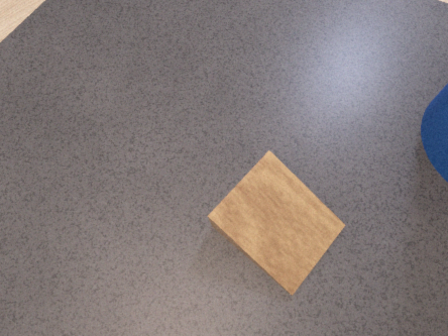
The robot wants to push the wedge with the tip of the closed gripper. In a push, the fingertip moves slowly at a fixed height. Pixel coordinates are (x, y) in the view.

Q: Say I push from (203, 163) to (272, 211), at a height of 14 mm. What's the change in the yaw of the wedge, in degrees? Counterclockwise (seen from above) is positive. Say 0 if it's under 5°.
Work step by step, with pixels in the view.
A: In the view, it goes mostly right.
The center of mass is at (269, 214).
The push's line passes through the center of mass.
Pushing right, through the center of mass, slides it with almost no turn.
Answer: 0
